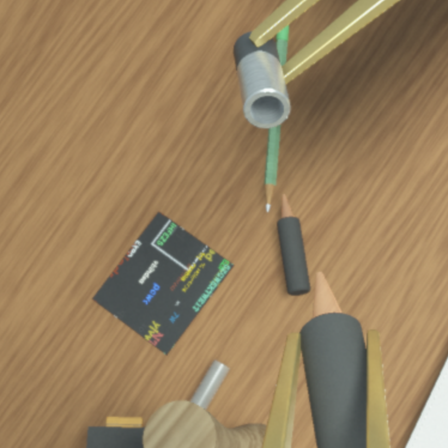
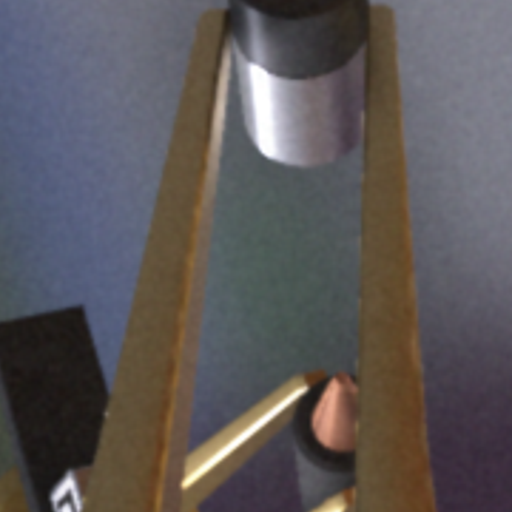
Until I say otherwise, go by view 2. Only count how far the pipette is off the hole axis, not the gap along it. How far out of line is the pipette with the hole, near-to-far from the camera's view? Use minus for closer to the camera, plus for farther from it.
-4.4 mm
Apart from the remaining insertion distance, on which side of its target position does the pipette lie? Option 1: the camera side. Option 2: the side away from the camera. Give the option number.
1
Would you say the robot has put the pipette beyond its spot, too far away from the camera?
No
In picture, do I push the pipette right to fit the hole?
No
